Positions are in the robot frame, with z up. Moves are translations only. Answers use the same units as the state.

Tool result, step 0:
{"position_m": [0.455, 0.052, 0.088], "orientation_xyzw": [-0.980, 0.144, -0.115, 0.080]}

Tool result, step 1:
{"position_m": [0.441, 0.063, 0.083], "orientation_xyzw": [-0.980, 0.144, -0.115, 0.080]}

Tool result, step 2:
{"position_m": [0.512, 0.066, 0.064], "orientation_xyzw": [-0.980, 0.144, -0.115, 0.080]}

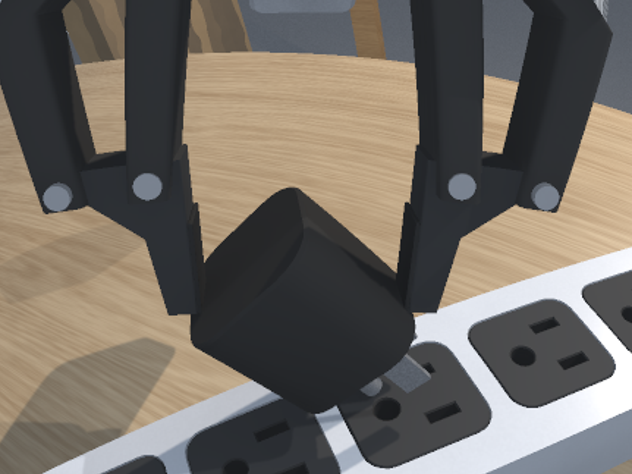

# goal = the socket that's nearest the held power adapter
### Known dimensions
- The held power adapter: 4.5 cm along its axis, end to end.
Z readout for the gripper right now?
0.064
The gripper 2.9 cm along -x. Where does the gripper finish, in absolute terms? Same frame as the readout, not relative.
[0.483, 0.066, 0.064]
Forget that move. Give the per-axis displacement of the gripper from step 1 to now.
[0.071, 0.003, -0.019]
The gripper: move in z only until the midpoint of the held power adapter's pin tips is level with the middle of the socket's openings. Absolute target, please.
[0.512, 0.066, 0.060]
